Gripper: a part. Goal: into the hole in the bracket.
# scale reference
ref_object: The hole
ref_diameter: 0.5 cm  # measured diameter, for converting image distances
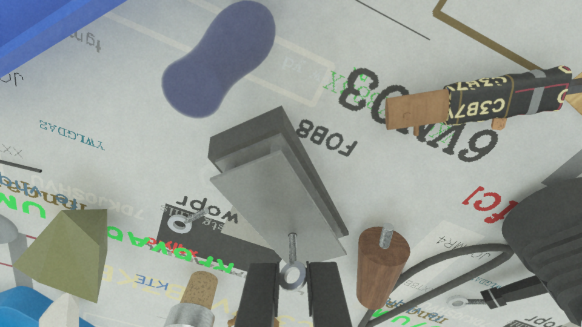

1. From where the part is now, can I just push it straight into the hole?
Yes. It's lined up and straight, so guide it straight in.
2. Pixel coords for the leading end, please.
[292, 235]
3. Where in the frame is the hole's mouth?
[292, 235]
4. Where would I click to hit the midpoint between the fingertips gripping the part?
[293, 269]
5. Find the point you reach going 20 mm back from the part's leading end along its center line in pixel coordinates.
[293, 270]
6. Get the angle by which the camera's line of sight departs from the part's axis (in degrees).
54
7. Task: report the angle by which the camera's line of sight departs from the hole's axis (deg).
54
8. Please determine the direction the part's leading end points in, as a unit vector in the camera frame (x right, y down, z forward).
[0.00, -0.64, 0.77]
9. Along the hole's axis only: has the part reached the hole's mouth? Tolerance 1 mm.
Yes
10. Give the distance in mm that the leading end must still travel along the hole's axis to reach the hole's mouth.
0.2 mm
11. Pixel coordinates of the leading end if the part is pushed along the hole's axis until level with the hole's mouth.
[292, 235]
